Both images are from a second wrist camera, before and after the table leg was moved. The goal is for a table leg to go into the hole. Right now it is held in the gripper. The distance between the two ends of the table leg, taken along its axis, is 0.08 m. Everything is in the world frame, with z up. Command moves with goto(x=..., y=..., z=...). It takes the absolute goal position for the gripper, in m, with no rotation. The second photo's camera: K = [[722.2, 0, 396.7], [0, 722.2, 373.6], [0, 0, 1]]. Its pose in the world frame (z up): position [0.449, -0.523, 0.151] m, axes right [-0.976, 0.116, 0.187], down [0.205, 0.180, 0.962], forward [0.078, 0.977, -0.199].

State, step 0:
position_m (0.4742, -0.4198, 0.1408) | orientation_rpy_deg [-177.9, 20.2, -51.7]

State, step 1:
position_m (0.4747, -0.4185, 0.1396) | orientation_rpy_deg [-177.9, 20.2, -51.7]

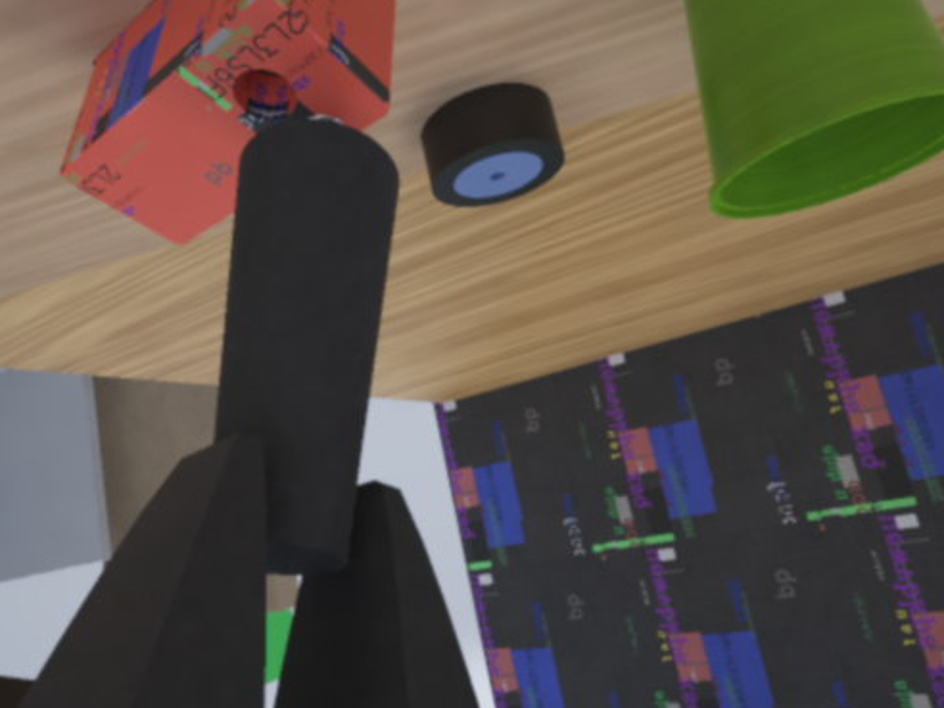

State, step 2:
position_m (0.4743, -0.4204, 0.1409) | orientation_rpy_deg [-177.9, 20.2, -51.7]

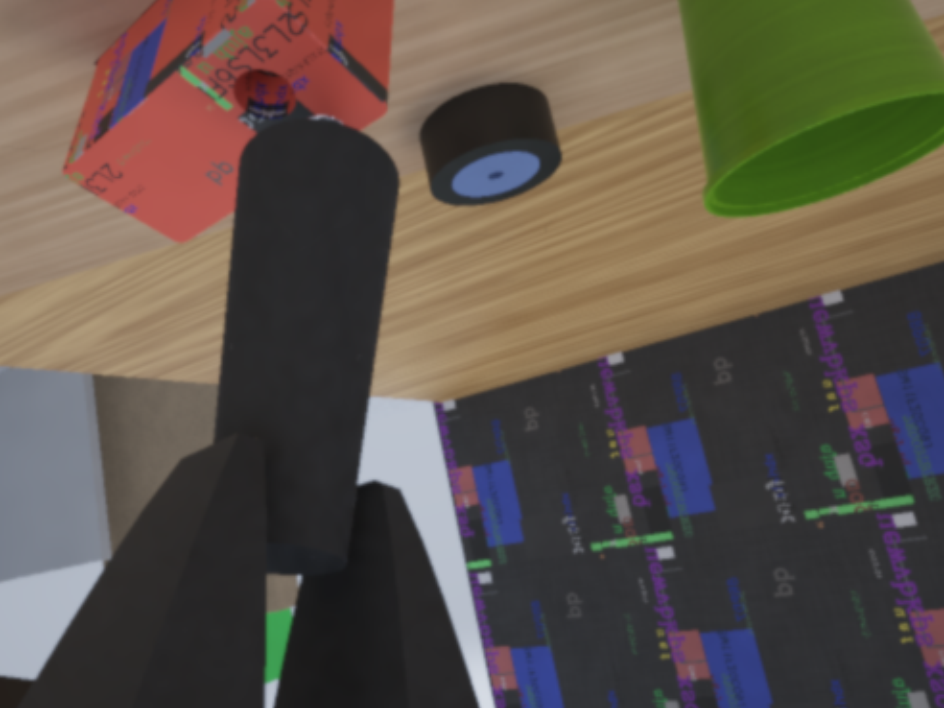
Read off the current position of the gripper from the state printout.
(0.4743, -0.4204, 0.1409)
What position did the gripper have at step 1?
(0.4747, -0.4185, 0.1396)
